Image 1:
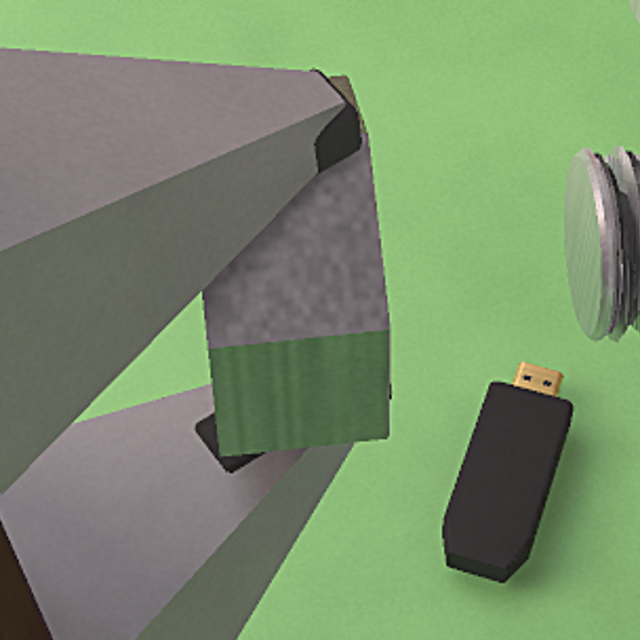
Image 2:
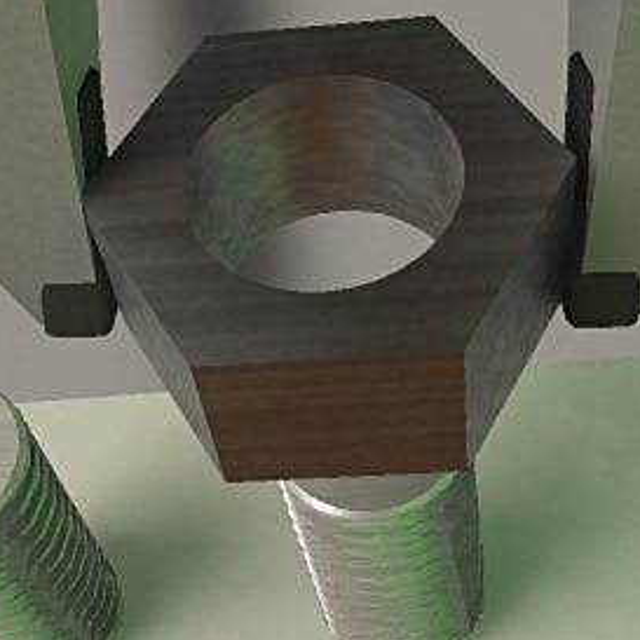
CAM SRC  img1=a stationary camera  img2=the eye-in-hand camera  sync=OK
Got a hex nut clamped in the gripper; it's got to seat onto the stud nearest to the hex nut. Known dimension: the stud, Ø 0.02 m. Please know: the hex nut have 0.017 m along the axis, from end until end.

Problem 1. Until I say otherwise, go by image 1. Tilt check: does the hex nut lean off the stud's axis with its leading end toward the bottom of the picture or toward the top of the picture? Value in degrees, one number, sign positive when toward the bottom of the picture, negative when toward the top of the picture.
-2

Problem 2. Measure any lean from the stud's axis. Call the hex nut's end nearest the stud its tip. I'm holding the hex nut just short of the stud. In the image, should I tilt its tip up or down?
Down

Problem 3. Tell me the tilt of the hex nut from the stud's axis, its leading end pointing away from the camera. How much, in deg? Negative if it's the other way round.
-1

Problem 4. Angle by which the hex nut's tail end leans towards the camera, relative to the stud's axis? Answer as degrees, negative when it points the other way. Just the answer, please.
-1

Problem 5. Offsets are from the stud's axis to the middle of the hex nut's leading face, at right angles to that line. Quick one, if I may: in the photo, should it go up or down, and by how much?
Down, 1 mm

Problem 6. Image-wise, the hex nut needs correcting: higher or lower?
Lower
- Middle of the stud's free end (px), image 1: (581,246)
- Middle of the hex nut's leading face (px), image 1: (369,254)
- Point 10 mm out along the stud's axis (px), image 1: (483,253)
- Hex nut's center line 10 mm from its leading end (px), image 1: (270,265)
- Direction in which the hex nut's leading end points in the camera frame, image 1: [0.99, -0.11, 0.03]
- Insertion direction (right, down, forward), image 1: [1.00, -0.07, 0.04]
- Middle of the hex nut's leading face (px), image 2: (341,308)
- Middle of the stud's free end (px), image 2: (367,425)
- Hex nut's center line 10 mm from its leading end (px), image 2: (330,235)
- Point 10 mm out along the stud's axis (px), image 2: (356,371)
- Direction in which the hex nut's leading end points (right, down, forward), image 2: [0.14, 0.59, 0.79]
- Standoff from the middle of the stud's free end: 21 mm
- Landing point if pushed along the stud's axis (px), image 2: (367,433)
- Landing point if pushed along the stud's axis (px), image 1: (580,239)

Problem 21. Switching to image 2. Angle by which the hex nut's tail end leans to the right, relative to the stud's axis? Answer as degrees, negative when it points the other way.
2
